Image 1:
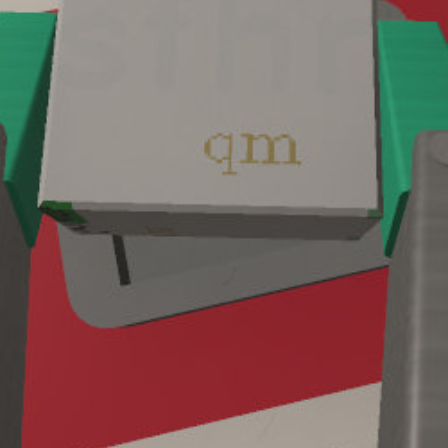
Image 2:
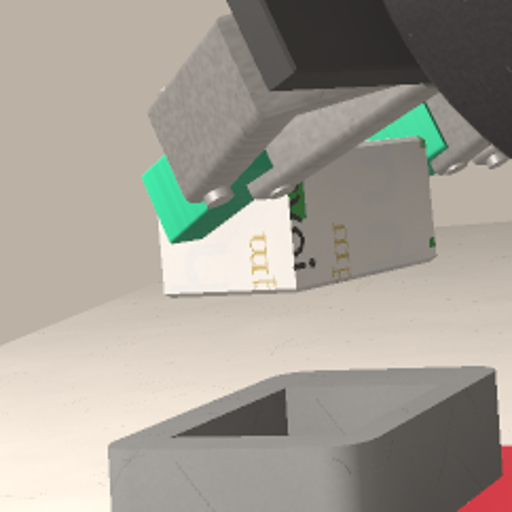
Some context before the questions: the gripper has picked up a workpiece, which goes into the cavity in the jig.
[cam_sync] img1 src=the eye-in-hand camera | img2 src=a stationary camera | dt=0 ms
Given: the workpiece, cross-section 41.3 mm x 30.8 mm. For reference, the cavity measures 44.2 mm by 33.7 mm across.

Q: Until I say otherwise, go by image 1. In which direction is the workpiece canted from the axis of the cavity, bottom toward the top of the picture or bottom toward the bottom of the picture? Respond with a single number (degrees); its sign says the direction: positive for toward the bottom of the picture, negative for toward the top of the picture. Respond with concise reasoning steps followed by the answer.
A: Bottom at (220, 137)
20 mm back along its center line: (215, 98)
If it were straight, that would be at (216, 102)
The difference has a component of 4.2 px toward the top of the picture
At about 7.45 px/mm, that's 4.2 / 7.45 = 0.6 mm
Its back end leans asin(0.6 / 20) = 2° that way, so its bottom points toward the bottom of the picture
Answer: +2
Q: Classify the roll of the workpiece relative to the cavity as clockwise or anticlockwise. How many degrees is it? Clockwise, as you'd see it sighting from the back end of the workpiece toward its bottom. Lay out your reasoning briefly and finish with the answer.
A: Across its bottom, its midline runs from (92, 134) to (349, 140)
Matched to the cavity, that would run from (93, 165) to (345, 110)
So it's rolled about 14° clockwise
Answer: Clockwise, 14°
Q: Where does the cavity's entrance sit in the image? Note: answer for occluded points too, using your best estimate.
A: (223, 167)
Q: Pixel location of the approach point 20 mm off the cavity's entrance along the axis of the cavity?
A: (220, 143)
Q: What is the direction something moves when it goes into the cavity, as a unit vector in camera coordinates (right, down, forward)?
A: [0.00, 0.28, 0.96]
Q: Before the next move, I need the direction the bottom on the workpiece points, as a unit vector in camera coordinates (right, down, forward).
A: [0.01, 0.30, 0.95]
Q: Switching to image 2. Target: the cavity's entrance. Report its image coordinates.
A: (313, 409)
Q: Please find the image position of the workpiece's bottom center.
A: (305, 279)
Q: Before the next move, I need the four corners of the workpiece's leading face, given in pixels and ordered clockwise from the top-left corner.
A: (171, 298), (313, 267), (431, 261), (296, 292)
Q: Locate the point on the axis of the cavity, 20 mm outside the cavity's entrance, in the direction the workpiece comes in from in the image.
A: (306, 300)
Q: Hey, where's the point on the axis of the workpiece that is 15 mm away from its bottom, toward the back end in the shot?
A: (298, 198)
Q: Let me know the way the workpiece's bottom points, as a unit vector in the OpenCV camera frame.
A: [0.10, 0.99, -0.07]
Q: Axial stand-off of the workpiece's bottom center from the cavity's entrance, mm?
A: 23.9 mm
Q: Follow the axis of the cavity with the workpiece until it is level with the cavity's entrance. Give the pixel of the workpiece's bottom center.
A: (314, 408)
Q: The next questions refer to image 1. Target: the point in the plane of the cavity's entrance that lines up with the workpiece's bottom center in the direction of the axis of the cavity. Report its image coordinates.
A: (224, 167)
